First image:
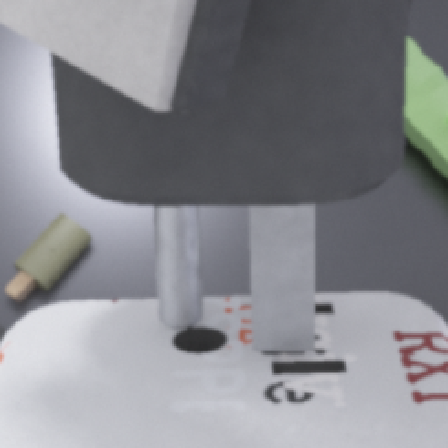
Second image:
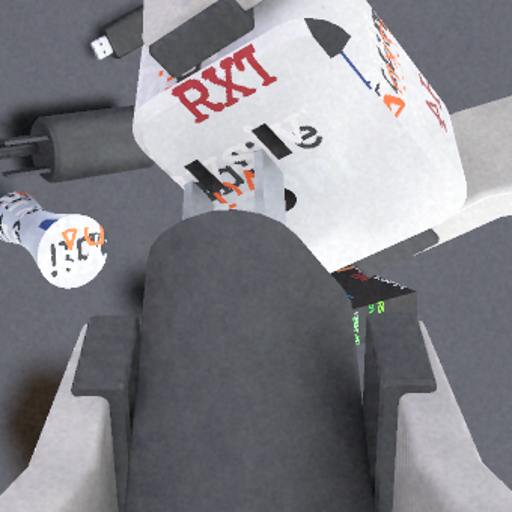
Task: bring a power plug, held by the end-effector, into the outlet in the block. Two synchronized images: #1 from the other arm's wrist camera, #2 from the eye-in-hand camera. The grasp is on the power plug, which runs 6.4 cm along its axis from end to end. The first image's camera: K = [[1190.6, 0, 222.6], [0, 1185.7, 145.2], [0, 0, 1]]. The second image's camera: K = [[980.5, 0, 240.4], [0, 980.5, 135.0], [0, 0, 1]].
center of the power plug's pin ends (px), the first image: (235,320)
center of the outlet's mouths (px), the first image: (255,338)
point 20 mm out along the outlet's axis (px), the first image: (251,160)
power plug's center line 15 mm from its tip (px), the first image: (232,190)
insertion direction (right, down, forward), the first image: [0.03, 0.94, 0.33]
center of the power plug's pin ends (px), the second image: (251,196)
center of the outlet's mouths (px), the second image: (257,179)
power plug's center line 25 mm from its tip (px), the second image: (252,325)
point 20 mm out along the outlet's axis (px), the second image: (259,277)
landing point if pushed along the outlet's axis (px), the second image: (251,193)
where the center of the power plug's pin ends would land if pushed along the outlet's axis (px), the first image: (236,327)
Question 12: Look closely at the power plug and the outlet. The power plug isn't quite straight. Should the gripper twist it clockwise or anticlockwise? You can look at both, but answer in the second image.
anticlockwise
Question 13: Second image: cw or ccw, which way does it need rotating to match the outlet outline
ccw
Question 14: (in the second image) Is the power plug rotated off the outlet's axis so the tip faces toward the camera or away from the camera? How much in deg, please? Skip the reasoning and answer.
0.0 degrees
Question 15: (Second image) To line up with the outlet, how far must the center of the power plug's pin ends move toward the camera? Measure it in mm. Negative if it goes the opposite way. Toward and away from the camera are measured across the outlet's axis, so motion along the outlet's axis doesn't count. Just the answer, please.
3.1
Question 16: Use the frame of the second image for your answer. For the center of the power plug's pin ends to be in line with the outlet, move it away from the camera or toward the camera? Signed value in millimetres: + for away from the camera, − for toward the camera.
-3.1
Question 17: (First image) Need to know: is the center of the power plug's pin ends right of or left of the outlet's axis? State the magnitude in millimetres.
2.0 mm left
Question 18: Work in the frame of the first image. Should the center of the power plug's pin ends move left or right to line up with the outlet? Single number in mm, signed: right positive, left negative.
2.0
